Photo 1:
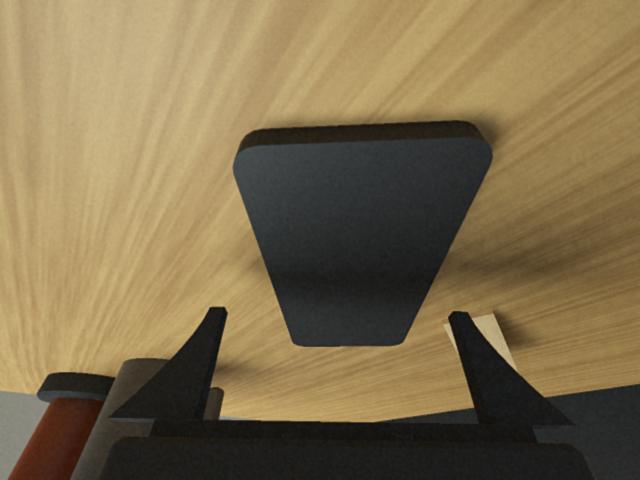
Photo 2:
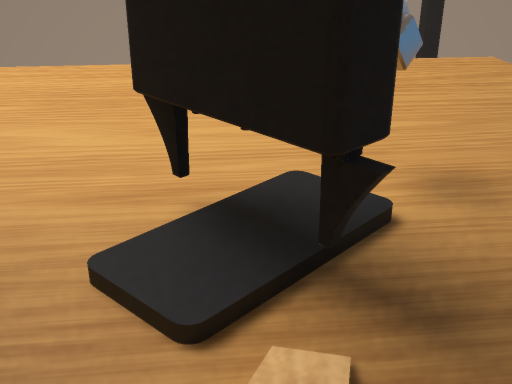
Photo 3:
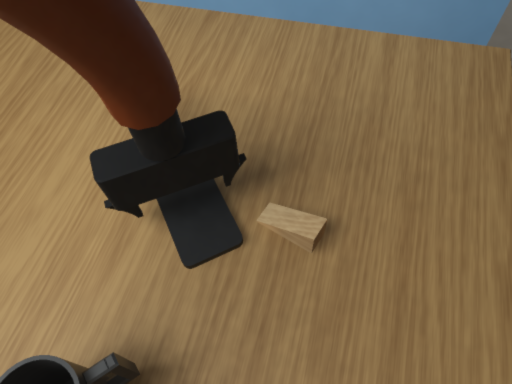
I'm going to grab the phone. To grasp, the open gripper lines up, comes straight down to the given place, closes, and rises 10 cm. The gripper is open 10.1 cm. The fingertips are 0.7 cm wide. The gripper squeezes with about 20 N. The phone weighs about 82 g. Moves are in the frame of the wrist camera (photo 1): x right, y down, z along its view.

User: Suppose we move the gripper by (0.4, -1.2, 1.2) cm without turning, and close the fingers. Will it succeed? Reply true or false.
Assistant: true
